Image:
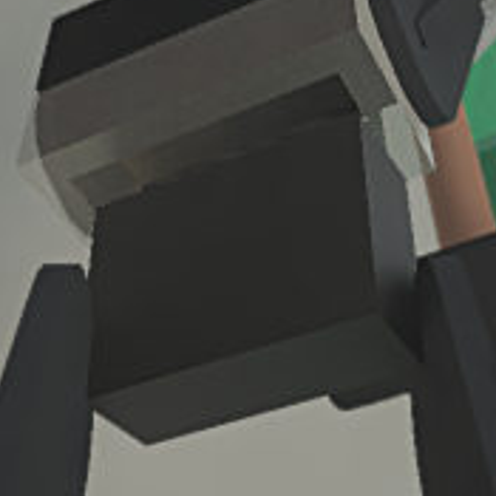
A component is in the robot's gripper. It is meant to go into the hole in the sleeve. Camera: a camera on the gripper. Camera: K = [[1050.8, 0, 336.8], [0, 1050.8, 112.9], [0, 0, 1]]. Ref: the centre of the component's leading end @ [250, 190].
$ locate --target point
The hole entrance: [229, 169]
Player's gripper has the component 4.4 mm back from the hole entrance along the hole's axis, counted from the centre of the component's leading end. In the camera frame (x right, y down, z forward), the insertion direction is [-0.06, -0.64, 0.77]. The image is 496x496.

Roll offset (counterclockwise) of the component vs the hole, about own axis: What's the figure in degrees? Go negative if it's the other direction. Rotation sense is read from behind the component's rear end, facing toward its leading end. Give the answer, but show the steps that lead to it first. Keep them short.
Across its leading end, its midline runs from [127, 233] to [383, 143]
Matched to the hole, that would run from [125, 230] to [384, 146]
So it's rolled about 2° counterclockwise
=> 2

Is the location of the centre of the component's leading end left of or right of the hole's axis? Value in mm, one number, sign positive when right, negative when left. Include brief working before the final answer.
Leading end at [250, 190], hole at [229, 169]
Gap along the axis ≈ 4.4 mm
Pushed straight in, it lands at [250, 161]
Its miss has a component of 21.0 px right
Scale that way ≈ 9.46 px/mm
Offset = 21.0 / 9.46 = 2.2 mm
=> 2.2

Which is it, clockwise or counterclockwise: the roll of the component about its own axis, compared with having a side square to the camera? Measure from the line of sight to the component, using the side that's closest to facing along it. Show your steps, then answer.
Across its leading end, its midline runs from [127, 233] to [383, 143]
Square to the camera, that would run from [103, 191] to [394, 188]
So it's rolled about 29° counterclockwise
=> counterclockwise

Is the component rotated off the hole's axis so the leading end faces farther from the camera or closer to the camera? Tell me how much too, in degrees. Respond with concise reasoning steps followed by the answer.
Leading end at [250, 190]
20 mm back along its center line: [251, 365]
If it were straight, that would be at [250, 347]
The difference has a component of 19.9 px farther from the camera
At about 7.0 px/mm, that's 19.9 / 7.0 = 2.8 mm
Its rear end leans asin(2.8 / 20) = 8° that way, so its leading end points closer to the camera
=> 8° closer

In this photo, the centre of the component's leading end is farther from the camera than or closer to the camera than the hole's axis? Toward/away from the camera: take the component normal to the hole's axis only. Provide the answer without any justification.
closer

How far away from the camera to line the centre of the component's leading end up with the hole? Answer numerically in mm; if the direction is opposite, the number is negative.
1.2

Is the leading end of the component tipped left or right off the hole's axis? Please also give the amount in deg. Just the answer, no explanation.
0°

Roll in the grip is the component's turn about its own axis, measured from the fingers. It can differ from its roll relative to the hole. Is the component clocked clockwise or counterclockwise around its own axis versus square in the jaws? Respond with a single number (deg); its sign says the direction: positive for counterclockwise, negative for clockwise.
29

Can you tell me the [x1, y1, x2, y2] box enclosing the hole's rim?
[68, 72, 388, 253]

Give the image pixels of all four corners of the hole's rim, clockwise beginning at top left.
[68, 179], [338, 72], [388, 158], [133, 253]

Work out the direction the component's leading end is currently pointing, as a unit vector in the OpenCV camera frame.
[-0.06, -0.74, 0.67]

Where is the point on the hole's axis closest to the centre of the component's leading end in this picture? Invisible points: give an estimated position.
[228, 198]
